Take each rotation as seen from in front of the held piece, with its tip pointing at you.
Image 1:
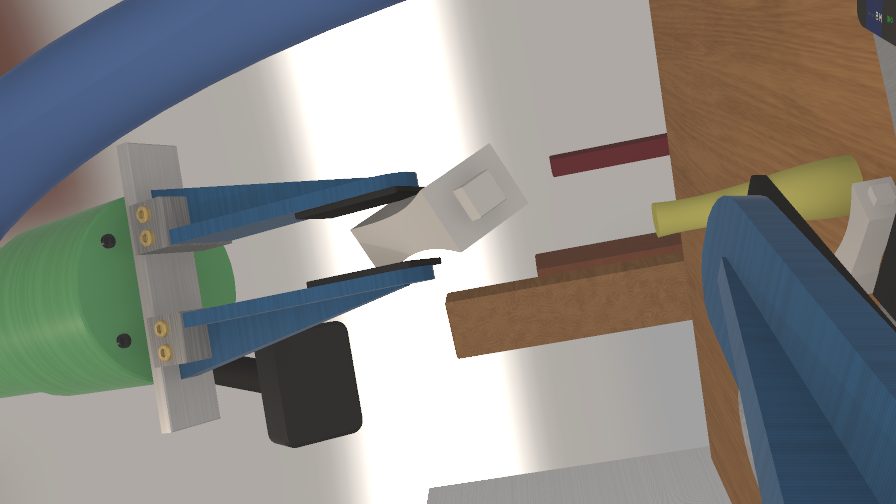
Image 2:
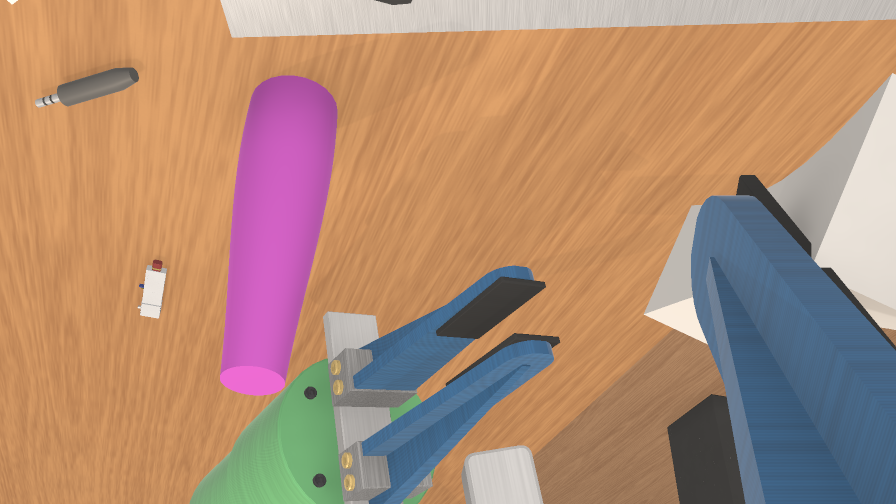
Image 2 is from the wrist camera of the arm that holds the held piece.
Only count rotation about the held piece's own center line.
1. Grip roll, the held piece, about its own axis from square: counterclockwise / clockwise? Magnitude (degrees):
counterclockwise, 25 deg
